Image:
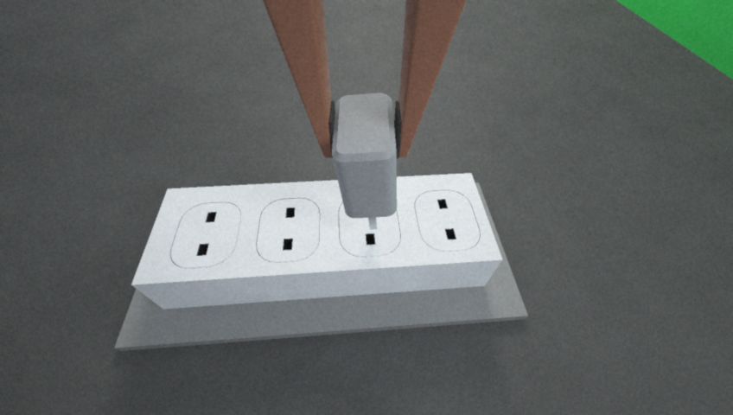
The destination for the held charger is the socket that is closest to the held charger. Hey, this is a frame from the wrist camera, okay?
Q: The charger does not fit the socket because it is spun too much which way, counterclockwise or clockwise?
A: clockwise

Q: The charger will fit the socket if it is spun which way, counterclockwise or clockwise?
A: counterclockwise

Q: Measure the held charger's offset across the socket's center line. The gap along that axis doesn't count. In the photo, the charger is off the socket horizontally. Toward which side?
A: The right side

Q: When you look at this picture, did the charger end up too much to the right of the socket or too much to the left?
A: right

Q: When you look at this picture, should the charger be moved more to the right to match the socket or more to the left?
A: left

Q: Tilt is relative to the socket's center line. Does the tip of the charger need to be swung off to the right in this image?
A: No.

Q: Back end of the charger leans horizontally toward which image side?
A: Left

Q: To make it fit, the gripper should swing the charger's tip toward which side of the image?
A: Left
